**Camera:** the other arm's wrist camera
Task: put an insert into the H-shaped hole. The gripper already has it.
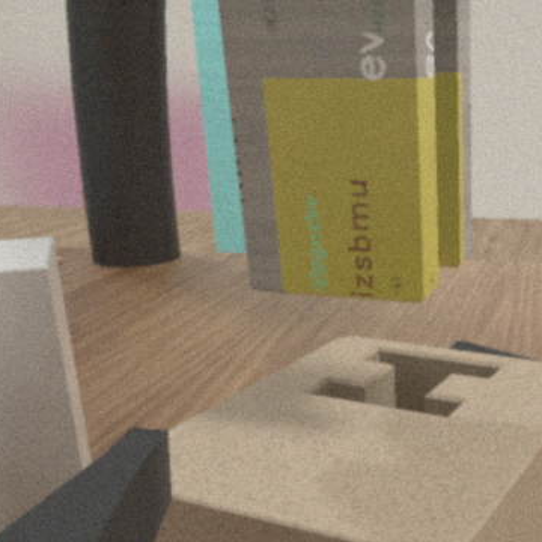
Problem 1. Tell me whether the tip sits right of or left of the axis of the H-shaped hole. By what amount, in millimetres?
9 mm left

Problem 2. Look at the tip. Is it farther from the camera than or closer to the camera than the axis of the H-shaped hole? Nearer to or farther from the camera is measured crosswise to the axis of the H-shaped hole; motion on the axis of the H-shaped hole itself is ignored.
Closer

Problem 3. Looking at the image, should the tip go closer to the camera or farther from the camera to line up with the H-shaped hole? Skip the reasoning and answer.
Farther

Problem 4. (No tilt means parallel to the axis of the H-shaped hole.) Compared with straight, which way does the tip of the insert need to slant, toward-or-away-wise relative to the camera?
Toward the camera

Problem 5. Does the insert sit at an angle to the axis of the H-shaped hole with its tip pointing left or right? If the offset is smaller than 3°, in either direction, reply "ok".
ok

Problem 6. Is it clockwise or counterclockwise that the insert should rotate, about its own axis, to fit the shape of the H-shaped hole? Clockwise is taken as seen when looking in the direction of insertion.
Clockwise

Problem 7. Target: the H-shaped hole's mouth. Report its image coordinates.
[408, 377]

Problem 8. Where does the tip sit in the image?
[369, 274]

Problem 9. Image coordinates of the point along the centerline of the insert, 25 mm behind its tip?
[362, 157]

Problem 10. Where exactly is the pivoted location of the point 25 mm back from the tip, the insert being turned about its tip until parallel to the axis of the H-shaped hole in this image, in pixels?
[364, 156]

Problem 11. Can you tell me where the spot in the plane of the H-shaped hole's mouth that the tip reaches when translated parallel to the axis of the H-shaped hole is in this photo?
[374, 410]
